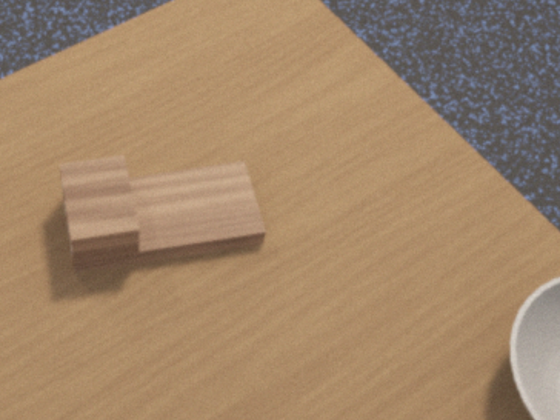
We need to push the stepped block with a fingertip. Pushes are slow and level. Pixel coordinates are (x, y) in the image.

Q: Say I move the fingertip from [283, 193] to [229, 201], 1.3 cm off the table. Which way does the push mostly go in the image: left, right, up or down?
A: left

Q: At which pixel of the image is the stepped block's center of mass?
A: [138, 212]

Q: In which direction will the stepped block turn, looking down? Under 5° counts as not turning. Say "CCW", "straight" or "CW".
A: straight
